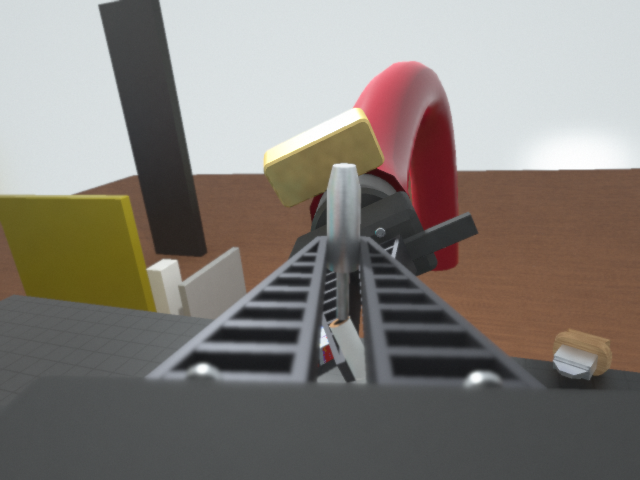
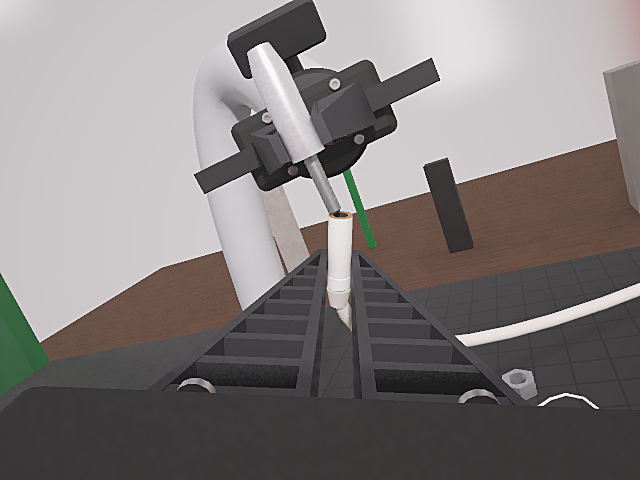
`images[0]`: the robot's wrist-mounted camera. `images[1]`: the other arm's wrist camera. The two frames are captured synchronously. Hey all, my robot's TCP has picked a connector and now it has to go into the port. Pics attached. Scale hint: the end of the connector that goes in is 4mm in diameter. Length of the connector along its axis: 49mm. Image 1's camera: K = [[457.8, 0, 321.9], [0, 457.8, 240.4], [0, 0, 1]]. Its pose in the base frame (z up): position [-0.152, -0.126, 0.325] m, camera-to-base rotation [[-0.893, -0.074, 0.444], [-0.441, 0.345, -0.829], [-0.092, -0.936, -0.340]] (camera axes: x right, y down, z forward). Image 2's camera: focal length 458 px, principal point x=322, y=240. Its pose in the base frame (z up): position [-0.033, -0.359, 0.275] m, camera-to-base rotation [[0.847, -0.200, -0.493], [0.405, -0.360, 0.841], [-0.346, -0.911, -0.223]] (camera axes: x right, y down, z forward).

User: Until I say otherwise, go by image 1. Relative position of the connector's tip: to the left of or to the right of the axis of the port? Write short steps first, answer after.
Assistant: Tip at x=342, y=318, port at x=339, y=321
Gap along the axis ≈ 0.8 mm
Pushed straight in, it lands at x=343, y=320
Its miss has a component of 4.0 px right
Scale that way ≈ 3.1 px/mm
Offset = 4.0 / 3.1 = 1.3 mm
Final answer: Right
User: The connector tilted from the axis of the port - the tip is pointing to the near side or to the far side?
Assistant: Far side
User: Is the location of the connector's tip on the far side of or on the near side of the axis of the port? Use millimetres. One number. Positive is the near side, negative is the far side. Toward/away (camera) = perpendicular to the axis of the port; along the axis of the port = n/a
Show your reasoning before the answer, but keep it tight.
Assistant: Image 1: tip at x=342, y=318, port at x=339, y=321
Image 2: tip at x=335, y=212, port at x=340, y=215
Let g be the gap along the axis, d the offset away from image 1's camera, and s the offset to the right in image 1
s ≈ 1.3 mm
In image 1 it looks 0.5 mm out along the axis: 0.95 g + 0.31 d = 0.5
In image 2 it looks 0.8 mm out along the axis: 0.94 g - 0.33 d - 0.08 s = 0.8
Solving: g = 0.7 mm, d = -0.6 mm
Final answer: 0.6
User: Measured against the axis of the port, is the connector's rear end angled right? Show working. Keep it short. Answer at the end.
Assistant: Tip at x=342, y=318
30 mm back along its center line: x=343, y=229
If it were straight, that would be at x=302, y=235
The difference has a component of 38.8 px right
At about 3.25 px/mm, that's 38.8 / 3.25 = 11.9 mm
Its rear end leans asin(11.9 / 30) = 23° that way, so its tip points left
Final answer: Yes
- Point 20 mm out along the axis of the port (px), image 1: x=312, y=267
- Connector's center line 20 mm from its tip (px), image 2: x=305, y=149
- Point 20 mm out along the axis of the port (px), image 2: x=342, y=146
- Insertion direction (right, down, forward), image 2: [-0.01, 0.92, 0.40]
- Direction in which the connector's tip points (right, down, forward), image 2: [0.43, 0.87, 0.24]
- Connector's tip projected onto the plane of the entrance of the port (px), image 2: x=335, y=214
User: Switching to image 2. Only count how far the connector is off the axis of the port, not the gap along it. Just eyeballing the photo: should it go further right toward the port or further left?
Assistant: It should go further right.
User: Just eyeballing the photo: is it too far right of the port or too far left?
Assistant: It's too far left.
